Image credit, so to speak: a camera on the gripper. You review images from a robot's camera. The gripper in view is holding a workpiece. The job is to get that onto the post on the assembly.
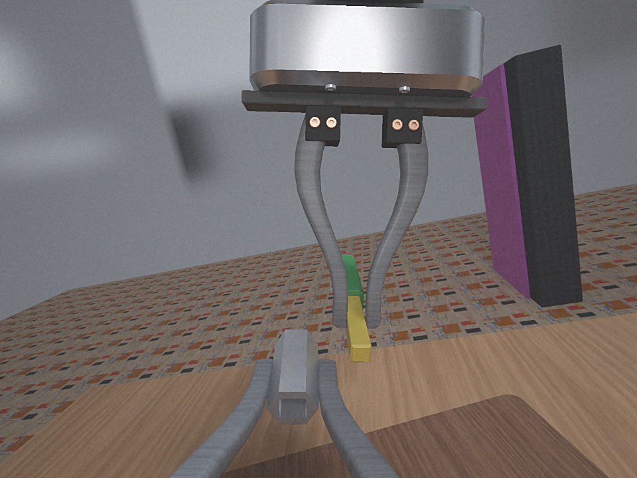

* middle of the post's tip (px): (360, 354)
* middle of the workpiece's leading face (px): (296, 344)
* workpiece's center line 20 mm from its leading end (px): (294, 377)
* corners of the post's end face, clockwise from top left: (352, 347), (370, 347), (368, 362), (351, 361)
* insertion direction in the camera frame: [-0.01, -0.30, 0.95]
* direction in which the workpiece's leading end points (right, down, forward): [-0.01, -0.41, 0.91]
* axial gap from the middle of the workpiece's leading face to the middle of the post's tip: 2 mm
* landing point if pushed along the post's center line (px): (296, 342)
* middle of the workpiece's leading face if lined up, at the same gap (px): (361, 357)
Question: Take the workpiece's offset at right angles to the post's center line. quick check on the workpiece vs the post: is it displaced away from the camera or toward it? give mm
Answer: toward the camera, 9 mm
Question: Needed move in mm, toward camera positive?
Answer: -9 mm
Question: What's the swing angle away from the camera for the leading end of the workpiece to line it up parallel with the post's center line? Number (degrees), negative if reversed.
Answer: 7
